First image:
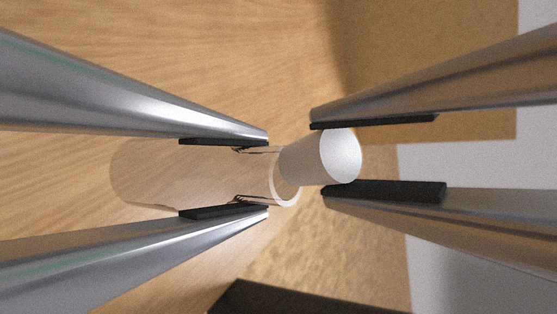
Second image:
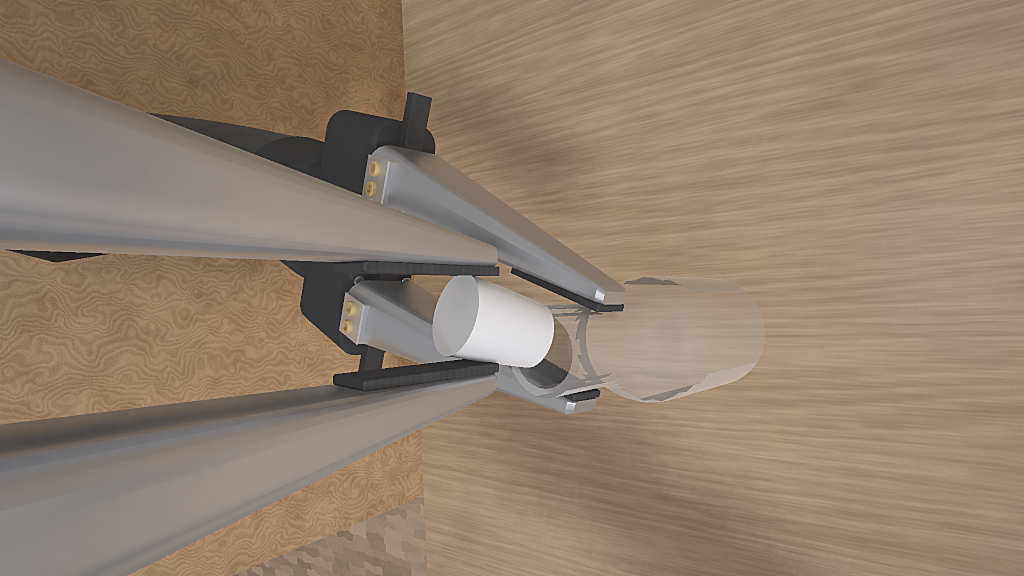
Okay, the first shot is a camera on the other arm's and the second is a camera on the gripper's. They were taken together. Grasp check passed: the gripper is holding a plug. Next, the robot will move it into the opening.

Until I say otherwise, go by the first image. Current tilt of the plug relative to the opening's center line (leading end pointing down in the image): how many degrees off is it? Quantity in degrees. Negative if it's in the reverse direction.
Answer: 9

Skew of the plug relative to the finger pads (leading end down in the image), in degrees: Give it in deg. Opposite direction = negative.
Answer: 14

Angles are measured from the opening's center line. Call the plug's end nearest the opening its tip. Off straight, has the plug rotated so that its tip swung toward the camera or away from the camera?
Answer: Away from the camera

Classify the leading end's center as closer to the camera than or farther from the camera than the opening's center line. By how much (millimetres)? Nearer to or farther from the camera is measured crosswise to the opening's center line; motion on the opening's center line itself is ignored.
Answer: 1.4 mm closer

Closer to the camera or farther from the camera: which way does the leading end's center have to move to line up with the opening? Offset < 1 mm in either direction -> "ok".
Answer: farther
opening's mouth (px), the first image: [288, 176]
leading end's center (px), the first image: [295, 164]
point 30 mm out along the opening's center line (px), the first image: [357, 178]
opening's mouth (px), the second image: [542, 351]
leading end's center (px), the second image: [532, 334]
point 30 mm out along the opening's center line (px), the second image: [460, 361]
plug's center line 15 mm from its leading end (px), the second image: [486, 322]
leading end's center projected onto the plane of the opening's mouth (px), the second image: [543, 333]
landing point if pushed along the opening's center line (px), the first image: [286, 164]
